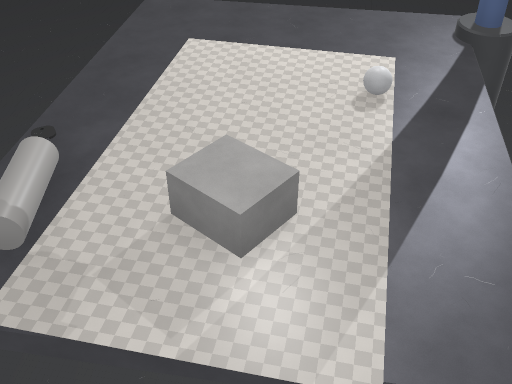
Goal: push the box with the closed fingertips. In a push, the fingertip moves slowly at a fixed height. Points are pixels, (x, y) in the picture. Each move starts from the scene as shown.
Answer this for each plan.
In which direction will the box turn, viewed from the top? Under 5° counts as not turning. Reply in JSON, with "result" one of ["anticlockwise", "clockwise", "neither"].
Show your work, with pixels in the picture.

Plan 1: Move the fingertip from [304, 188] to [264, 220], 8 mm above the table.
Center of mass: [233, 192]
Looking along the push, its line passes 34 mm left of the center of mass.
Pushing on the left turns it clockwise.
Answer: {"result": "clockwise"}

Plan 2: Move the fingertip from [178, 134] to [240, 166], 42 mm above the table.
Center of mass: [233, 192]
Looking along the push, its line passes 17 mm left of the center of mass.
Pushing on the left turns it clockwise.
Answer: {"result": "clockwise"}
